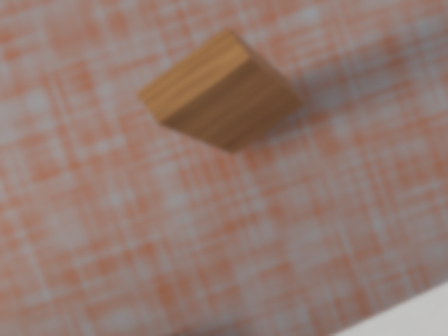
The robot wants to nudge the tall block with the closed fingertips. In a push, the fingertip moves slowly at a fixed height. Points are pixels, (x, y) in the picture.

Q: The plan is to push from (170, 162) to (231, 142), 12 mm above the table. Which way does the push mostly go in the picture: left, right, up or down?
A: right

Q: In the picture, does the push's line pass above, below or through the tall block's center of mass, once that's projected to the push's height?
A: Below it

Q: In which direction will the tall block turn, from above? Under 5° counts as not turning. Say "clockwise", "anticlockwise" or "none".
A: anticlockwise
